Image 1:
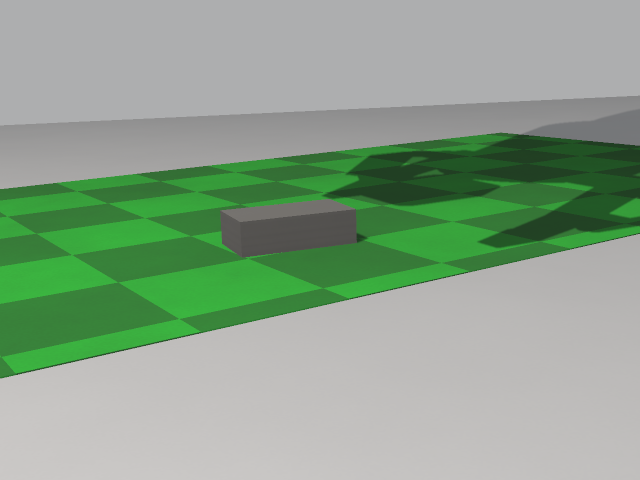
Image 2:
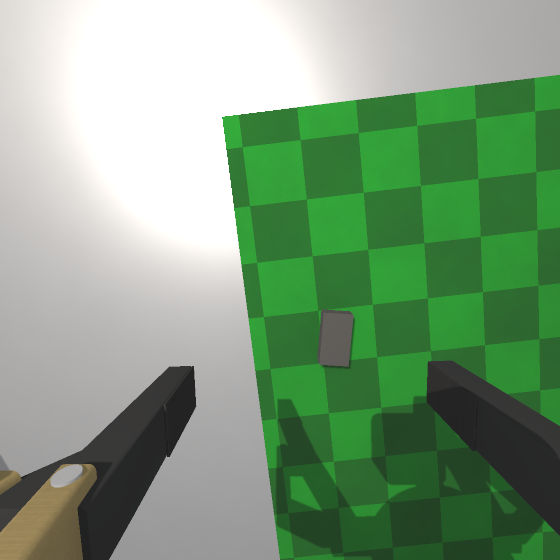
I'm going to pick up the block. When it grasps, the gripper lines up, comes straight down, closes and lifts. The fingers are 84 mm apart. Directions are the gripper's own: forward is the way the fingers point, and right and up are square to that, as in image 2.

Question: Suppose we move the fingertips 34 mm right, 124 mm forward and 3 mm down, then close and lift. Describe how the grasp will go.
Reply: It's held firmly, and lifts cleanly.

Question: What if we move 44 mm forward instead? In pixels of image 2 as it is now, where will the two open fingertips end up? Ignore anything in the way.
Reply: (220, 346) and (383, 342)

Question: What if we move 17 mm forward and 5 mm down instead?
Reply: (207, 377) and (405, 373)

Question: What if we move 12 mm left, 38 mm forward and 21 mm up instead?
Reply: (190, 309) and (363, 305)

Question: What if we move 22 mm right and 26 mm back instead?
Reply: (248, 431) and (558, 425)

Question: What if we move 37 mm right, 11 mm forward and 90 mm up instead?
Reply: (291, 135) and (522, 130)

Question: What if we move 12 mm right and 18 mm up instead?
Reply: (226, 338) and (462, 333)

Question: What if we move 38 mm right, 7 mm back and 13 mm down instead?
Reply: (302, 428) and (547, 423)

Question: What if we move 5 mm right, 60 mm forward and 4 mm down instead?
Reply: (235, 342) and (382, 339)
